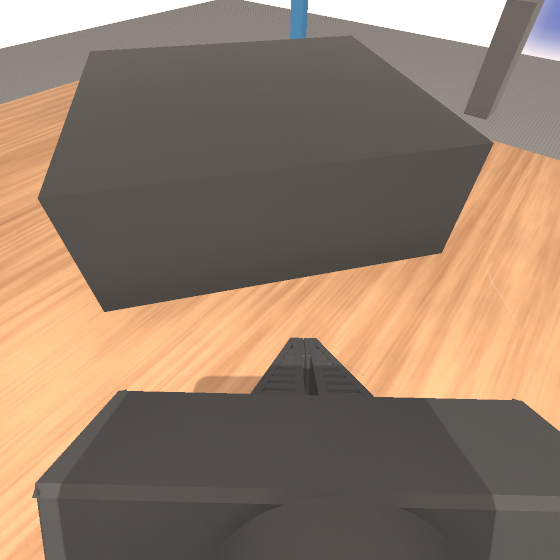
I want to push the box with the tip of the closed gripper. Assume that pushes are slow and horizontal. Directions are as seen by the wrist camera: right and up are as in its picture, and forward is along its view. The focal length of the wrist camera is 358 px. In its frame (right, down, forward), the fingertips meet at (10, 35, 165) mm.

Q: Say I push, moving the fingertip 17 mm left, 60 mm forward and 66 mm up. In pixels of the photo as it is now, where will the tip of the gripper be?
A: (268, 230)

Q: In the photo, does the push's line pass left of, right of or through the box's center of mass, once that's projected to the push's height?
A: Through it

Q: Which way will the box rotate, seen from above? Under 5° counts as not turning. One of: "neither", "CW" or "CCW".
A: neither
